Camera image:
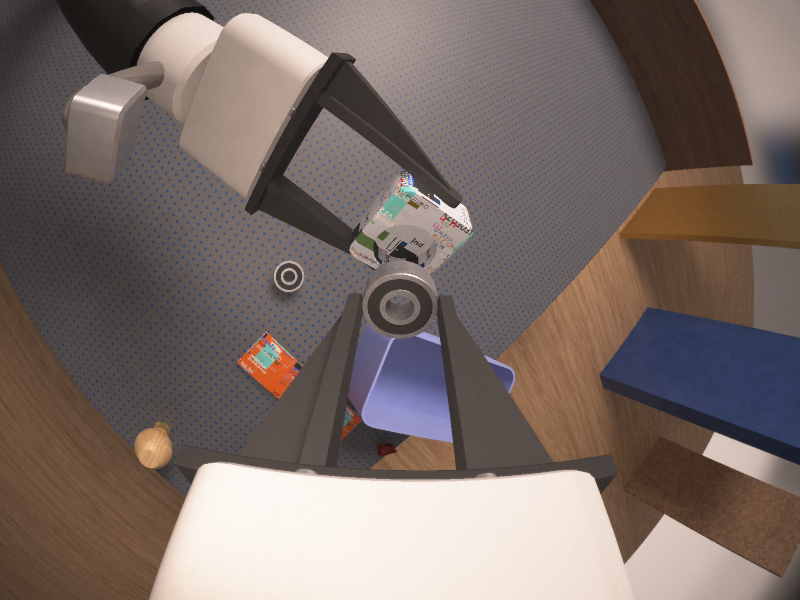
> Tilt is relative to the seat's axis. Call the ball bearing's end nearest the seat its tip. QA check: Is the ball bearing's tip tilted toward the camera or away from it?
The tip is tilted 18° away from the camera.
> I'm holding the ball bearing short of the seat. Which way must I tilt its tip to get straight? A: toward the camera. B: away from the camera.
A
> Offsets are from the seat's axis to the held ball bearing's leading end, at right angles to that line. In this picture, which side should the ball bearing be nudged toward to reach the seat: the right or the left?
It should be nudged toward the right.
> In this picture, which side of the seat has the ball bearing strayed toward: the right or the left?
It has strayed toward the left.
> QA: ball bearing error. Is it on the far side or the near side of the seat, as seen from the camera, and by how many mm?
Near side, 1.0 mm
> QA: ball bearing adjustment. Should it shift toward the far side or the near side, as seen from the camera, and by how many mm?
Far side, 1.0 mm
